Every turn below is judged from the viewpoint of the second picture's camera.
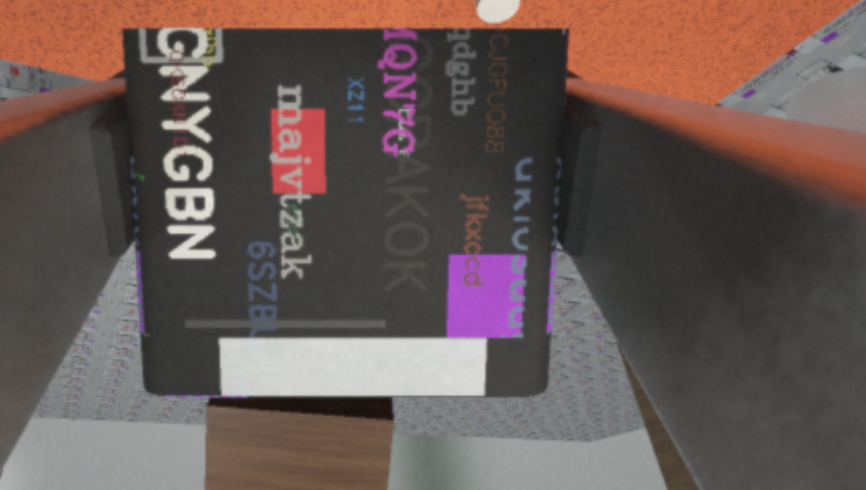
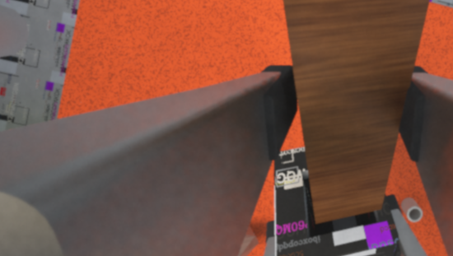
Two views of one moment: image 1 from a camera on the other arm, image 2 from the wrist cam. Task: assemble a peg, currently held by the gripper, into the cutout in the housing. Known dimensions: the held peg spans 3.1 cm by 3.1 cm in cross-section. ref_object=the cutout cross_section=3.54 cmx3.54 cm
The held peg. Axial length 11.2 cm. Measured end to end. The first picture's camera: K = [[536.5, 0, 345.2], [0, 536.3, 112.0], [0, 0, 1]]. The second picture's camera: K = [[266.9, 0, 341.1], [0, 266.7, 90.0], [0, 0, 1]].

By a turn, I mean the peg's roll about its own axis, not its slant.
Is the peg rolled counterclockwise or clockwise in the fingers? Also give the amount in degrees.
13° counterclockwise
